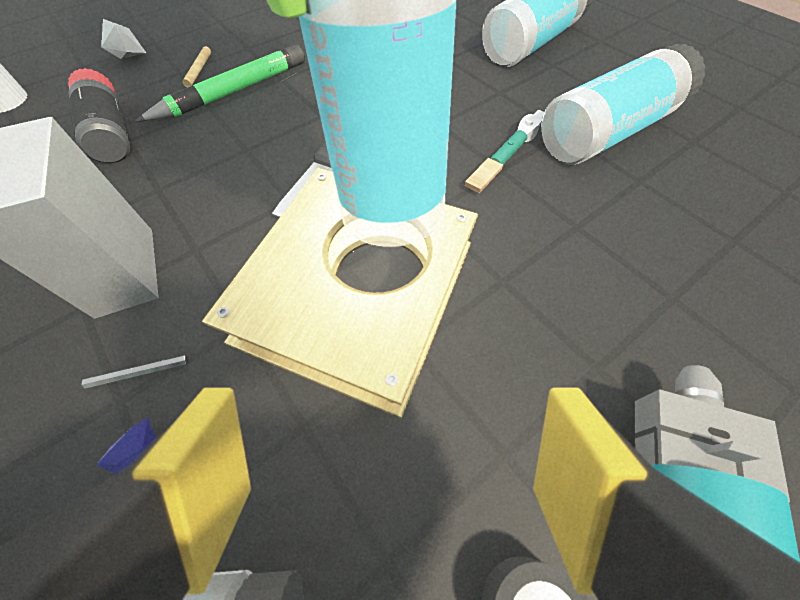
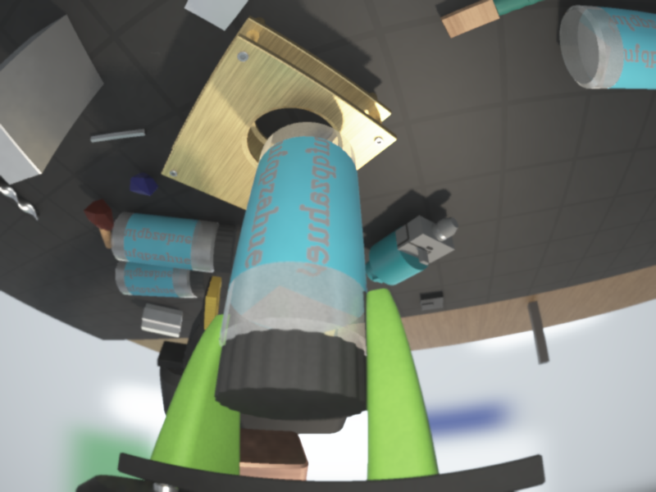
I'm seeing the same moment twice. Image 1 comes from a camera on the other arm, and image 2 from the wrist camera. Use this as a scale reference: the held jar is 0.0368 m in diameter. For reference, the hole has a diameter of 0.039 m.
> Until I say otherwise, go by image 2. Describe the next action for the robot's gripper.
Tilt the held jar's tail end 8.4 degrees away from the viewer, pivoting on its leading end. Shift the held jar 7.1 mm to the left and 4.3 mm away from the viewer. Then slide it straight in.
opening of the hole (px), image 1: (377, 247)
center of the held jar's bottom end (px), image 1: (393, 215)
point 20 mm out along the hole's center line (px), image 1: (374, 211)
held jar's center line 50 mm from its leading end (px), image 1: (381, 62)
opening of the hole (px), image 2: (291, 147)
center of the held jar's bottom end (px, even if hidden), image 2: (308, 160)
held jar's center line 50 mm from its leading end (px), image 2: (300, 263)
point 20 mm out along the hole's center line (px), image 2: (287, 181)
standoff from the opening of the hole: 12.0 mm
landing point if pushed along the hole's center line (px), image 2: (309, 140)
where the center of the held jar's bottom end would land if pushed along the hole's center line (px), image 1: (394, 236)
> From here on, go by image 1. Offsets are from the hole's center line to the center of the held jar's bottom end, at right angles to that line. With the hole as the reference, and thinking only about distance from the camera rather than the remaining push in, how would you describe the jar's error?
Further from the camera than the target
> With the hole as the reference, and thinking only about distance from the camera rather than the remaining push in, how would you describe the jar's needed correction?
Closer to the camera
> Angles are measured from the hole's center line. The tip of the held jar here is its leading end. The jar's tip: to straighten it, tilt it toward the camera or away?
Away, by 8.2°.
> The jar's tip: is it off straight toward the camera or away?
Toward, by 8.2°.
